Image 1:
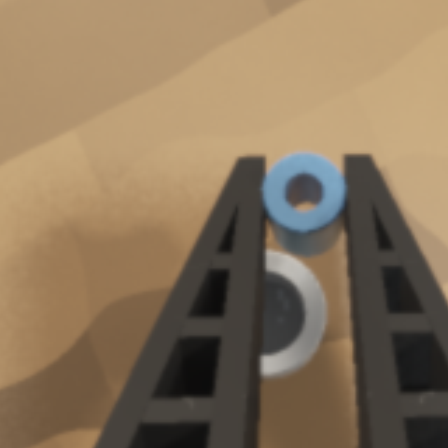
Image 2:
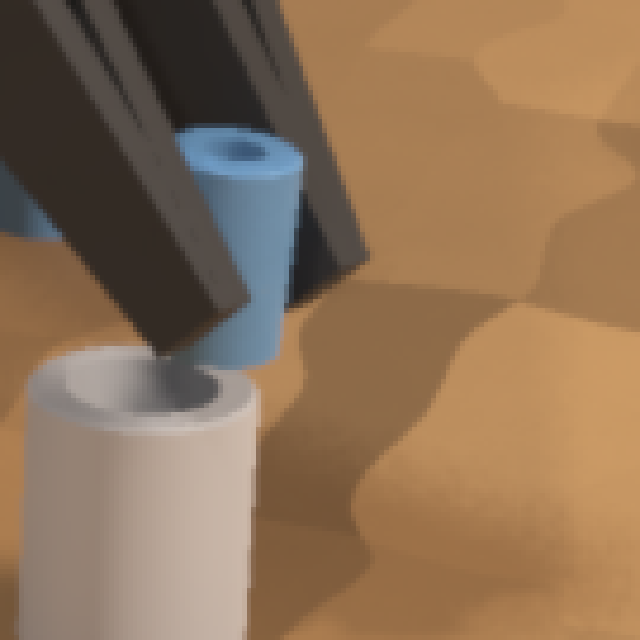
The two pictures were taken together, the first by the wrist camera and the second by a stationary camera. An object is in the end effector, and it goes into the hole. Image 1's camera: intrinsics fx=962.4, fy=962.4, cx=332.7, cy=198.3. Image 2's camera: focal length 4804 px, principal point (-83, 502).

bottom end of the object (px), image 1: (307, 220)
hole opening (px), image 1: (263, 312)
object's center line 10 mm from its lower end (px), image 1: (304, 200)
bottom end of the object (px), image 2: (211, 343)
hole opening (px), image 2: (143, 385)
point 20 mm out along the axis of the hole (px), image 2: (156, 118)
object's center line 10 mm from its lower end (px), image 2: (227, 206)
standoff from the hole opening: 8 mm
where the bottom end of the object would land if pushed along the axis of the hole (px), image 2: (205, 448)
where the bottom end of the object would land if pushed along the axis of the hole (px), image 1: (306, 230)
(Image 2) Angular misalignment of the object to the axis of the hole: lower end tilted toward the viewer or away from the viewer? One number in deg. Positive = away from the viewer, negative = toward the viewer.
0
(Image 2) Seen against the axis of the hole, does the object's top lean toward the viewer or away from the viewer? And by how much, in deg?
0°
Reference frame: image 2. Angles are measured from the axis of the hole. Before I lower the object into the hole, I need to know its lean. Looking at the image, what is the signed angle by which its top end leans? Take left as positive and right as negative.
-4°
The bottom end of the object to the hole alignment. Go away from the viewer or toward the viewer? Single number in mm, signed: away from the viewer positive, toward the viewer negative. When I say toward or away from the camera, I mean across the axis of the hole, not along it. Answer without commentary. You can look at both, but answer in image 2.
11
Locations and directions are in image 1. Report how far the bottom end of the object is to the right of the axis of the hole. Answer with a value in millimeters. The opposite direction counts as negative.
6
